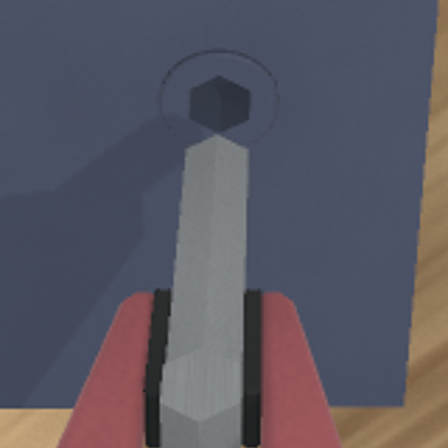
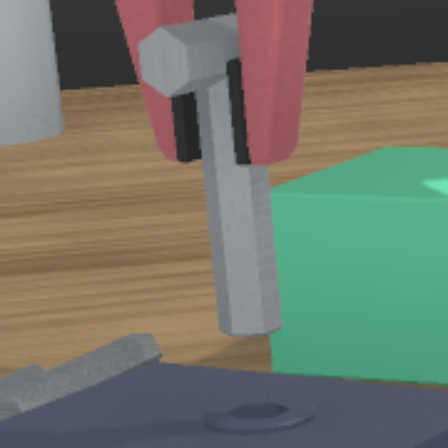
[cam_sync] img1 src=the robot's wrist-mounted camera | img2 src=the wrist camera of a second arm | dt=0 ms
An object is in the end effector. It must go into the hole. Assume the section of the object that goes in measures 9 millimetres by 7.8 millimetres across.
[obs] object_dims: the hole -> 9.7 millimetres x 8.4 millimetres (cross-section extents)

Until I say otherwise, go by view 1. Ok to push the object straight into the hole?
Yes. It's lined up and straight, so guide it straight in.

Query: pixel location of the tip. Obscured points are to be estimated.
(217, 160)

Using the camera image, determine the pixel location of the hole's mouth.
(219, 104)

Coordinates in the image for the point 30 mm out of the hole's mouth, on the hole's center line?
(210, 264)

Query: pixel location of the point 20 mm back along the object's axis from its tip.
(210, 275)

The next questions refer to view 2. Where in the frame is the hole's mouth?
(257, 411)

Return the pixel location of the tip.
(251, 331)

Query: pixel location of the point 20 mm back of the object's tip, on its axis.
(237, 191)

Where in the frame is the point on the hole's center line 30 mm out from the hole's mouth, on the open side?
(237, 204)

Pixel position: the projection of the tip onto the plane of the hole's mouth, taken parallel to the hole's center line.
(258, 411)

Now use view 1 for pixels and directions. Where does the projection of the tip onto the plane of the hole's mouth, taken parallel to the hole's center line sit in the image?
(220, 104)
